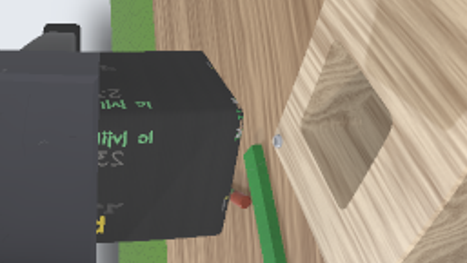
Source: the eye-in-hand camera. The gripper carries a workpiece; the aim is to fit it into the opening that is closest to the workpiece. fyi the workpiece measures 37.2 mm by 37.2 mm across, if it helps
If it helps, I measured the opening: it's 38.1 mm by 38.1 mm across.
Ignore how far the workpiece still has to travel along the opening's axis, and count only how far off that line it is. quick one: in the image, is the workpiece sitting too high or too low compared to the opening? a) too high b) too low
b

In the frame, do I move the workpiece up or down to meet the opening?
up

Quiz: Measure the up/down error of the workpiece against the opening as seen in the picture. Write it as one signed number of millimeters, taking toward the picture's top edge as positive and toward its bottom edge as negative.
-1.7 mm

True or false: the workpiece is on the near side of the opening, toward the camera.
True

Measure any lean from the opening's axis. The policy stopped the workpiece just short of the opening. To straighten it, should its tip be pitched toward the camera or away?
Its tip should be pitched away from the camera.

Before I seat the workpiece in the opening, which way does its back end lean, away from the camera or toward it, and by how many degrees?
Away from the camera, by 2 degrees.
